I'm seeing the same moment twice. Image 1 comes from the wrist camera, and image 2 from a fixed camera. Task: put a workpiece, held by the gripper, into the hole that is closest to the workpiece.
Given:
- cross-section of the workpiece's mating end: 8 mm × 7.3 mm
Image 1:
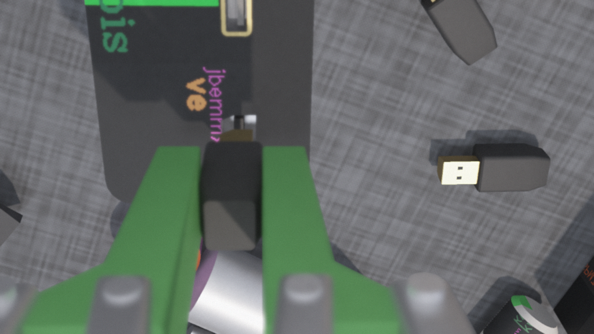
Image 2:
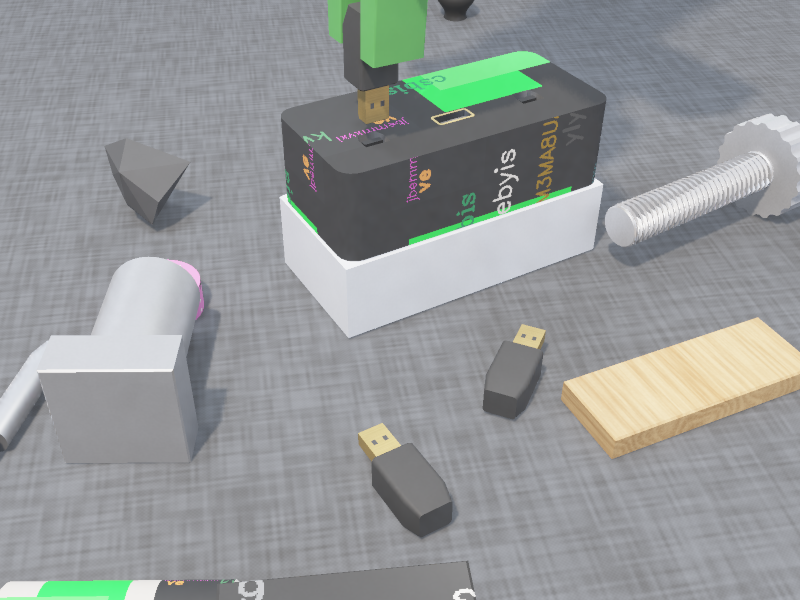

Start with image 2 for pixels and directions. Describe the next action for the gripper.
It's lined up and straight, so guide it straight in.

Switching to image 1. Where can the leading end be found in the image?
(236, 145)

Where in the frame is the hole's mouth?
(238, 132)

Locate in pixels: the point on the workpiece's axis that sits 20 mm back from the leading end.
(233, 187)

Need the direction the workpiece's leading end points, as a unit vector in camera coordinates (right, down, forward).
[-0.04, -0.44, 0.90]

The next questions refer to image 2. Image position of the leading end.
(371, 117)

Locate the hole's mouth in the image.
(372, 138)

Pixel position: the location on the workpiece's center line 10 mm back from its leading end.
(371, 86)

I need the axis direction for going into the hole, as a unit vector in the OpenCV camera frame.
[-0.01, 0.79, 0.61]

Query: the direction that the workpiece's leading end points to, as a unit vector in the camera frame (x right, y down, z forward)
[-0.01, 0.79, 0.61]

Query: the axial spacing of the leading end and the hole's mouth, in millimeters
7

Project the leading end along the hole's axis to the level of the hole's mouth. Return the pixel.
(372, 138)

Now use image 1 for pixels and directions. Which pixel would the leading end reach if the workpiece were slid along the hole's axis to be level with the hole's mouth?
(237, 132)
